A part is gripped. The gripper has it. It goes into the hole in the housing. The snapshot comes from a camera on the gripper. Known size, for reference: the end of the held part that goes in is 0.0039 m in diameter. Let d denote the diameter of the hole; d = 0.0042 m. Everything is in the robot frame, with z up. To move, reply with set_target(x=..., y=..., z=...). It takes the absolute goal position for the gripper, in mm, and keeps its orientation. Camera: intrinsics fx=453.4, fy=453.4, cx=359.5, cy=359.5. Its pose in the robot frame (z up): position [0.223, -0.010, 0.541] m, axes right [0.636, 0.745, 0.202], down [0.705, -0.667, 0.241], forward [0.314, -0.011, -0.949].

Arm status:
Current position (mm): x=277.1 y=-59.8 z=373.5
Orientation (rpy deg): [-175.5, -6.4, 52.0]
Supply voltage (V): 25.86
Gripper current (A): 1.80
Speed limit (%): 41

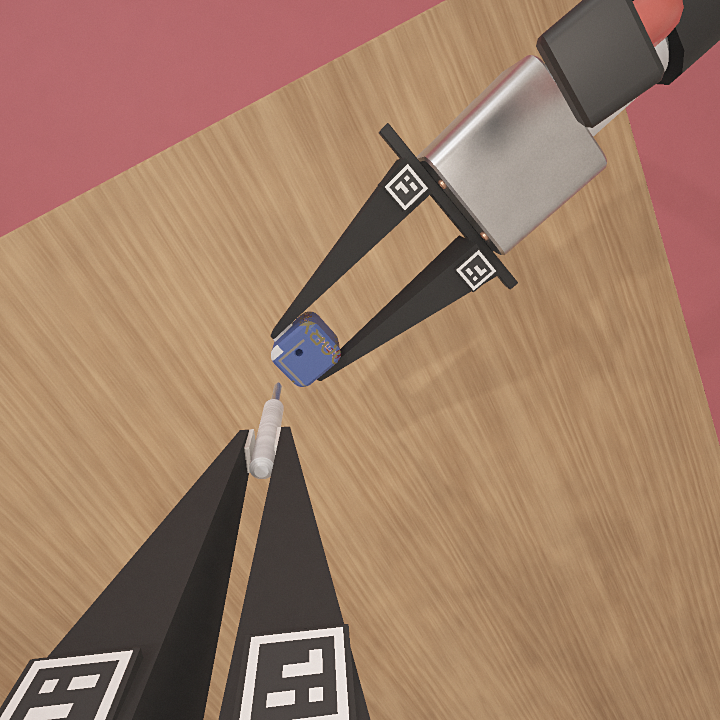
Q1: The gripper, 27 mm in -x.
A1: set_target(x=250.1, y=-59.8, z=373.5)
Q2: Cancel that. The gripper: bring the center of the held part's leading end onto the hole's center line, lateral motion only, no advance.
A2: set_target(x=277.1, y=-46.7, z=375.3)
